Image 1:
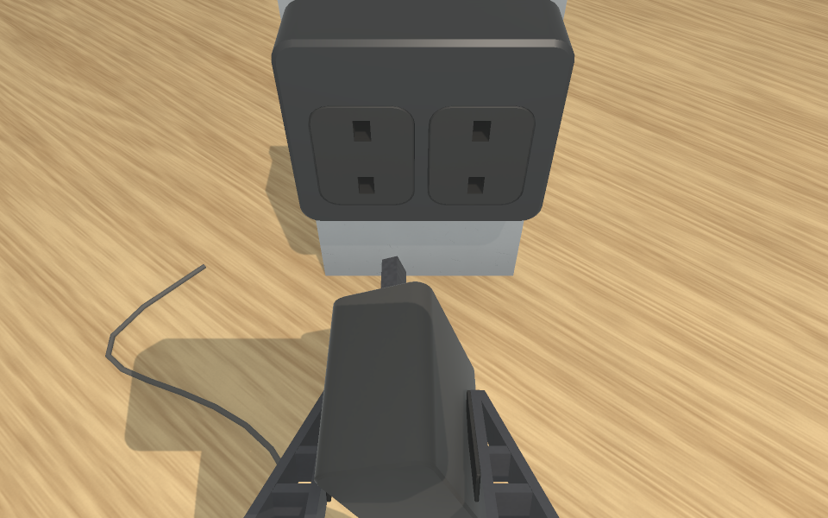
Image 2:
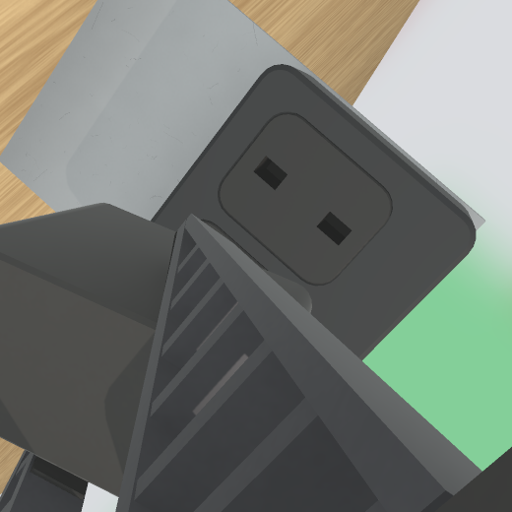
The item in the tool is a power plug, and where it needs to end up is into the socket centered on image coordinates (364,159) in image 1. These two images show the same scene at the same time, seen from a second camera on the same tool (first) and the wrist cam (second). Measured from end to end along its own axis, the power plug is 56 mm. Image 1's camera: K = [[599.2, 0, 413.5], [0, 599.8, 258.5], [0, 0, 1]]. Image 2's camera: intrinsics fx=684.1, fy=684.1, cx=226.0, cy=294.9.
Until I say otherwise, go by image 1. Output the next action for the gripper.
Twist the power plug 19° clockwise, as seen from its tail end. Move the power plug 1.5 cm to the left and 0.1 cm further from the camera. Then guide it straight in.
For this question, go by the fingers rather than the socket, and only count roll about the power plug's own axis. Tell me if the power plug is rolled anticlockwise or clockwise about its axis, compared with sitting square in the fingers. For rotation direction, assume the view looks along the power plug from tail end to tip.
Anticlockwise
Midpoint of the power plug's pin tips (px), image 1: (409, 290)
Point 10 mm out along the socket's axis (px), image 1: (362, 180)
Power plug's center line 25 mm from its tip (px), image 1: (408, 375)
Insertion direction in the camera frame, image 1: [0.00, -0.75, 0.66]
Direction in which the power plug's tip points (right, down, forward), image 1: [0.00, -0.75, 0.66]
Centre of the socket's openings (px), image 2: (302, 200)
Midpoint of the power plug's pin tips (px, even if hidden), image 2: (207, 284)
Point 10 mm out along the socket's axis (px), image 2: (295, 204)
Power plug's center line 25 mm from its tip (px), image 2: (160, 317)
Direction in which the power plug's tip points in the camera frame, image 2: [0.28, -0.23, 0.93]
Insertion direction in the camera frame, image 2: [0.28, -0.23, 0.93]
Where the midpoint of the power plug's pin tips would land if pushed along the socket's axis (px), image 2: (267, 243)
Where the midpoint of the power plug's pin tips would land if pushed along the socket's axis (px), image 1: (410, 158)
